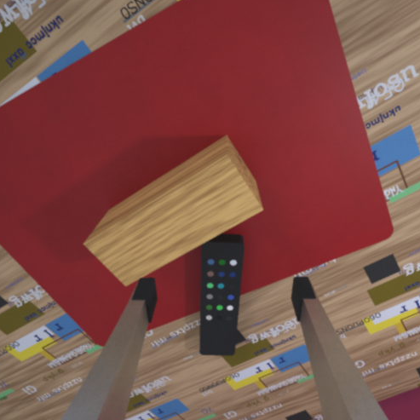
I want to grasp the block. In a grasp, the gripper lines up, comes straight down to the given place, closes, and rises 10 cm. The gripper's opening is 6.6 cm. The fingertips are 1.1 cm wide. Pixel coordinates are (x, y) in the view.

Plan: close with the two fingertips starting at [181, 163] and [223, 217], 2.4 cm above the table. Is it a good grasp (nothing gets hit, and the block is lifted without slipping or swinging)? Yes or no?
Yes
